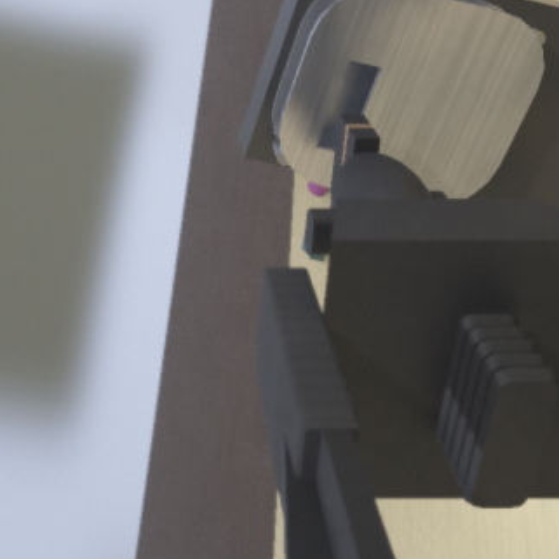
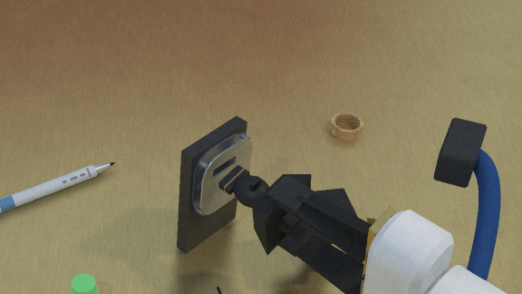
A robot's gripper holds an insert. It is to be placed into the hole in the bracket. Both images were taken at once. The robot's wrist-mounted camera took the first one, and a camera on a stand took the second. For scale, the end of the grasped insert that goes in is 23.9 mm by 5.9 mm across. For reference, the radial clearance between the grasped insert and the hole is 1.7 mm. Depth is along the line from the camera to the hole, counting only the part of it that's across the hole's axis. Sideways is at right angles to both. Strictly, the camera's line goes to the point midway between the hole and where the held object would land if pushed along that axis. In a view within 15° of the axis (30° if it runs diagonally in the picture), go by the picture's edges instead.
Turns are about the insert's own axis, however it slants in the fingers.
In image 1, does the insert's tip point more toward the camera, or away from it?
away
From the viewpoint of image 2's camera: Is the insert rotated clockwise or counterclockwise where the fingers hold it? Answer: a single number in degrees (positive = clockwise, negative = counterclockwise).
0
